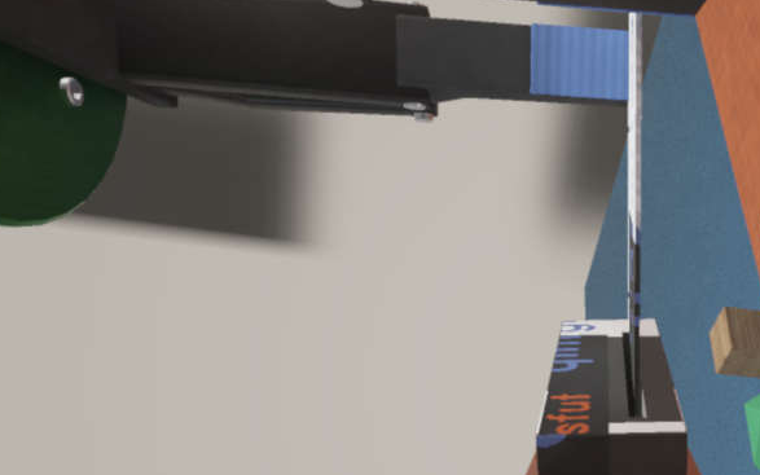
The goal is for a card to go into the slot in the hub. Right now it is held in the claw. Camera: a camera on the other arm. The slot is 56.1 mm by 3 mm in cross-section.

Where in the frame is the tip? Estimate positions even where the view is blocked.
[633, 357]
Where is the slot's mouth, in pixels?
[631, 366]
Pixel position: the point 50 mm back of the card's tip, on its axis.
[633, 103]
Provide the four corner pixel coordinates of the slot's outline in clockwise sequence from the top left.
[621, 331], [633, 331], [646, 417], [628, 417]
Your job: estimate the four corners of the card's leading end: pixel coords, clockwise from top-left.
[628, 328], [632, 328], [639, 398], [634, 398]
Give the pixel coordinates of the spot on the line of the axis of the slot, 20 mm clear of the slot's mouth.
[630, 270]
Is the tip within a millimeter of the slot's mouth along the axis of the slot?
yes
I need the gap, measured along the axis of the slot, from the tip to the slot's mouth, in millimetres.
1 mm
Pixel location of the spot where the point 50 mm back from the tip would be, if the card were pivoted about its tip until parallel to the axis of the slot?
[630, 103]
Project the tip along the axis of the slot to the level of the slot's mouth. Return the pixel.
[633, 361]
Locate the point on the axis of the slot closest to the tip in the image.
[631, 362]
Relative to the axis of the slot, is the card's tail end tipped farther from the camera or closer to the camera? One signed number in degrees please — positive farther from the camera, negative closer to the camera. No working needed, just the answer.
0.9
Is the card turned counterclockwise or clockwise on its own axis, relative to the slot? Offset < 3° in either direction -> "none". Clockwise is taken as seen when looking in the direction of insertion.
none
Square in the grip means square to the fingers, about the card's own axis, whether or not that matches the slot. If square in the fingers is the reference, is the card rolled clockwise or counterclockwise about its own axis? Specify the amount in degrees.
clockwise, 7.9°
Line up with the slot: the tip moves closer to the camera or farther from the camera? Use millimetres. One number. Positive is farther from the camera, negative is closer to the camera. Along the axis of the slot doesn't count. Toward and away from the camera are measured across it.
-3
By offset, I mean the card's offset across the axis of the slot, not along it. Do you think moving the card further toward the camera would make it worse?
No
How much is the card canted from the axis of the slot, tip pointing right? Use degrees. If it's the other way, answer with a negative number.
-0.8
